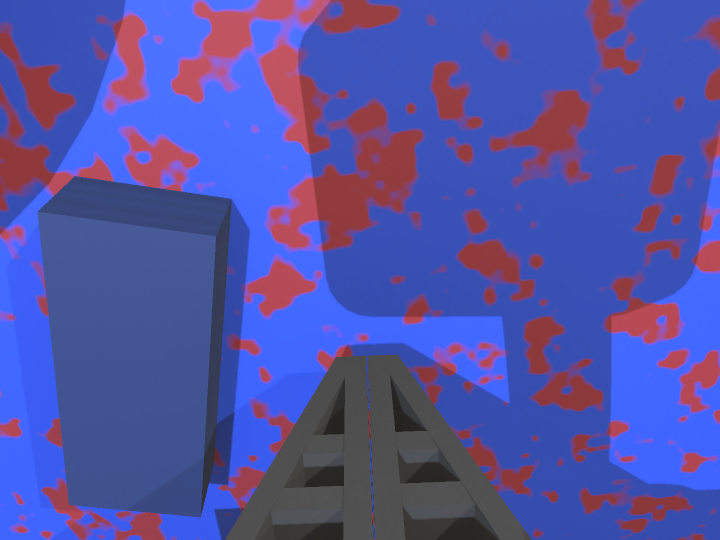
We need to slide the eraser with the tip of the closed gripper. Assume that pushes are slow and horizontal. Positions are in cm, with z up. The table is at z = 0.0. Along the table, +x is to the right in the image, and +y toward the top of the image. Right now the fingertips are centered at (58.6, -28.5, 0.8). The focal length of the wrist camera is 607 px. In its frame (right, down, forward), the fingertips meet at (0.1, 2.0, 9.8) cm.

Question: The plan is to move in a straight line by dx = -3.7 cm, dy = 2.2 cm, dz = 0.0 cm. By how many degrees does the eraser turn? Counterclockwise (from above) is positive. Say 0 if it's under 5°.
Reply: 36
